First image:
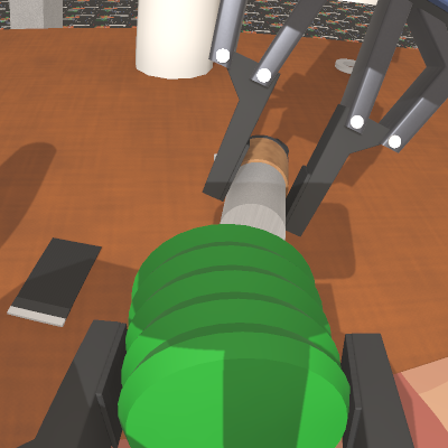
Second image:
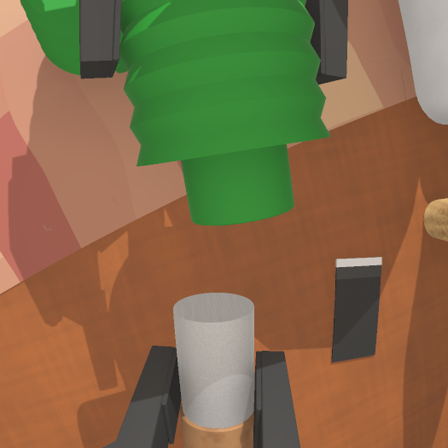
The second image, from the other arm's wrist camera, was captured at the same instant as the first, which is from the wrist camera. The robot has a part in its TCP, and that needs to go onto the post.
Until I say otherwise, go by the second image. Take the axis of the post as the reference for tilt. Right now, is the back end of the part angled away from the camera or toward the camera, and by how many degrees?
Toward the camera, 2.7 degrees
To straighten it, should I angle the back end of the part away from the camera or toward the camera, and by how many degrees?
Away from the camera, 2.7 degrees
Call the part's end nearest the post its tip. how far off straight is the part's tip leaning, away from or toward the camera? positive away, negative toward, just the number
+2.7°
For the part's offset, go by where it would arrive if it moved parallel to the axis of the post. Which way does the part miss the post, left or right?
right
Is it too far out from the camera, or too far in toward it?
Too far in toward the camera, 0.9 mm.
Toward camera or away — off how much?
0.9 mm toward the camera.
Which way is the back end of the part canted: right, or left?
It's canted left.
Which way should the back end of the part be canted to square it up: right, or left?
It should be canted right.
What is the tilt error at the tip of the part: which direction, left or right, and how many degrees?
Right, 8.2°
